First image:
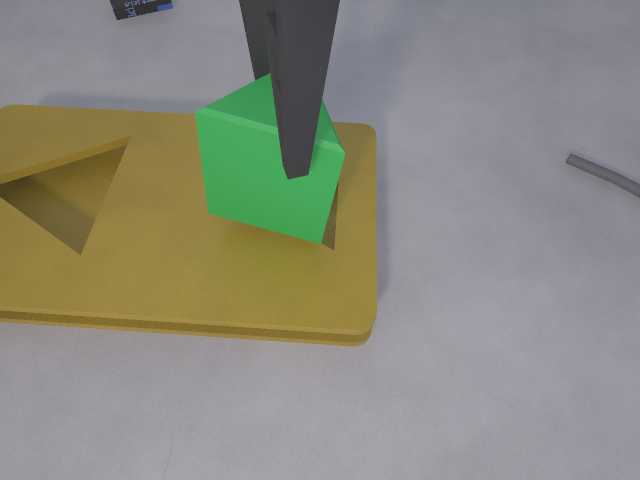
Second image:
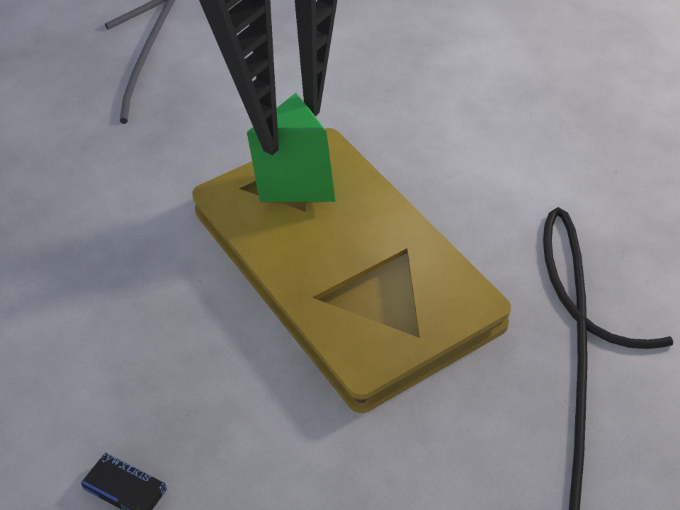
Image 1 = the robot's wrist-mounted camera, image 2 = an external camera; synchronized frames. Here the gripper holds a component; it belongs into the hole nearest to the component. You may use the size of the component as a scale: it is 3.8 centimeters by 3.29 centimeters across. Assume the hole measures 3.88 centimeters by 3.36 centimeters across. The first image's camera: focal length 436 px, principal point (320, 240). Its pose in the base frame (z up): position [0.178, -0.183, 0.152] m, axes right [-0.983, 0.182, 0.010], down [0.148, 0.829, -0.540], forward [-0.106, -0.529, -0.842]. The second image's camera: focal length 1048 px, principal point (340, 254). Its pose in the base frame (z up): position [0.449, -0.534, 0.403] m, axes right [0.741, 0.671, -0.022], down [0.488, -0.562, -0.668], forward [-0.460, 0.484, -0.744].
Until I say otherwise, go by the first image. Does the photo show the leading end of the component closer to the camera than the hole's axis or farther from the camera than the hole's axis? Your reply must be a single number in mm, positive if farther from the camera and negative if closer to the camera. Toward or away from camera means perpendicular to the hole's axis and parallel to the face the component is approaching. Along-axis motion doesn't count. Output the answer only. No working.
-2.8

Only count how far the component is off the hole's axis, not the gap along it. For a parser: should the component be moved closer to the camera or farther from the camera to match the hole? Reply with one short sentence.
It should be moved farther from the camera.

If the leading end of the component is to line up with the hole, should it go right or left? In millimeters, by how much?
right, 10.9 mm

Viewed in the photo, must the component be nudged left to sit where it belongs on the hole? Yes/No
No

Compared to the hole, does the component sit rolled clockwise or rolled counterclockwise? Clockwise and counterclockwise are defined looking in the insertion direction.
counterclockwise

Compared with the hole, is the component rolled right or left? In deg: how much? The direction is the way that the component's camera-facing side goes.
right, 20.6°

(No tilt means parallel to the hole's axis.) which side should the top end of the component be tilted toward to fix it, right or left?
left
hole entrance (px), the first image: (305, 201)
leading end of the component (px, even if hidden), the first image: (273, 205)
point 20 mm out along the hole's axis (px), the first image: (304, 162)
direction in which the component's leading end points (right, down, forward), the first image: [-0.14, 0.53, 0.84]
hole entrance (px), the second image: (282, 186)
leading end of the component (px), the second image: (300, 189)
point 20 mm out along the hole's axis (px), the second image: (280, 157)
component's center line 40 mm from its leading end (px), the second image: (290, 124)
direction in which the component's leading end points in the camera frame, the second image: [0.09, 0.74, 0.67]
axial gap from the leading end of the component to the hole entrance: 3.1 mm
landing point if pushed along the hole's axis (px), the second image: (301, 194)
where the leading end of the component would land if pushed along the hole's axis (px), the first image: (274, 210)

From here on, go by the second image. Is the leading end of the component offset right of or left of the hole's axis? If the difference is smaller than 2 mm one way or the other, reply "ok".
right

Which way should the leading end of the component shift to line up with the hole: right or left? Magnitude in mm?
left, 9.0 mm
